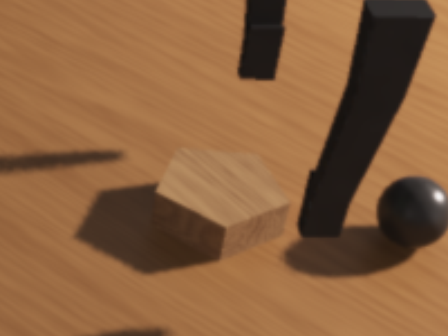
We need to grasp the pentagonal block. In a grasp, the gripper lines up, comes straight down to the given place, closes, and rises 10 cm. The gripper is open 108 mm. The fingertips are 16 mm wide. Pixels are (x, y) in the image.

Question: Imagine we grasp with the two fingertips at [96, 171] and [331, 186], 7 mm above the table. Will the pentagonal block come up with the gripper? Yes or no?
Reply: Yes
